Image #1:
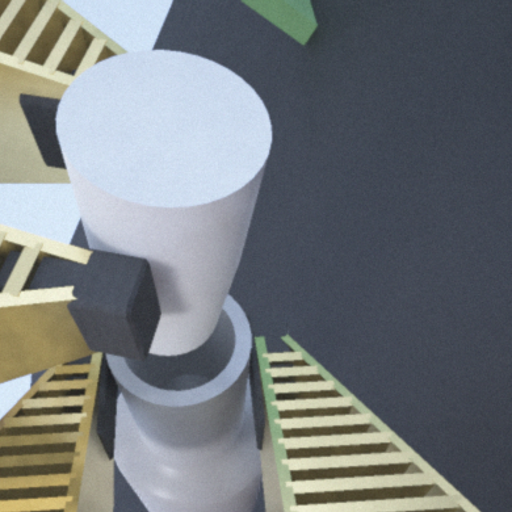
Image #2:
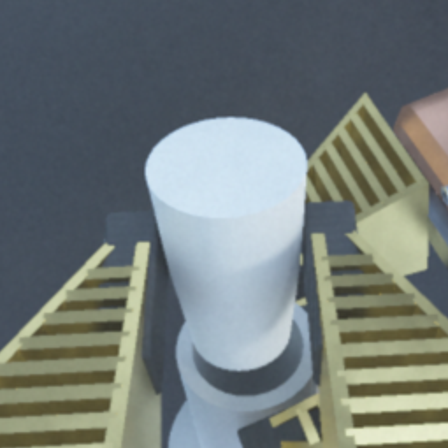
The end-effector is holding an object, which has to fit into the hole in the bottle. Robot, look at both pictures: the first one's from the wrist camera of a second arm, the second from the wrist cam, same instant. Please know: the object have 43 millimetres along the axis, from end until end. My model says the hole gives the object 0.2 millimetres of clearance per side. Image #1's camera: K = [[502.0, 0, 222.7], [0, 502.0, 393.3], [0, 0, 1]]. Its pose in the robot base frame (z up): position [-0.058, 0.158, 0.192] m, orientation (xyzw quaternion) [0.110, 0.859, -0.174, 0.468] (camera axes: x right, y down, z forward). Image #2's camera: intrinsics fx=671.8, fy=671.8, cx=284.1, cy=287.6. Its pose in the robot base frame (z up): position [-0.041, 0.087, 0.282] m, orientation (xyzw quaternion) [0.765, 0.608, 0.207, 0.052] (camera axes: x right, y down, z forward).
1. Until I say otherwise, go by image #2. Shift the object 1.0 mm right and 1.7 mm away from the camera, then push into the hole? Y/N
No. Tilt the object's back end 5.9 degrees toward the camera, pivoting on its leading end. Then make that move, and slide it straight in.
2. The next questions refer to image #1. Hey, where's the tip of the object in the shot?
(167, 309)
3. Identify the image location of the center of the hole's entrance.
(178, 338)
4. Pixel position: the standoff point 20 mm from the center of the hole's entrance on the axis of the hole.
(169, 283)
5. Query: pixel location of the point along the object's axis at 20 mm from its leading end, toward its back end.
(167, 245)
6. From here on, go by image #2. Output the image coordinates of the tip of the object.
(241, 329)
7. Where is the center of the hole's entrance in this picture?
(247, 346)
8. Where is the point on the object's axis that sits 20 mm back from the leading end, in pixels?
(235, 263)
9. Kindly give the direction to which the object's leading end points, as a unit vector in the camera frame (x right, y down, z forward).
[0.01, 0.67, 0.74]
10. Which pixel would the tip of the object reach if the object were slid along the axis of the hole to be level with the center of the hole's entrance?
(244, 353)
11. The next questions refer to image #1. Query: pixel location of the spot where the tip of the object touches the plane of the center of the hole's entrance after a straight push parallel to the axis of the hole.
(171, 333)
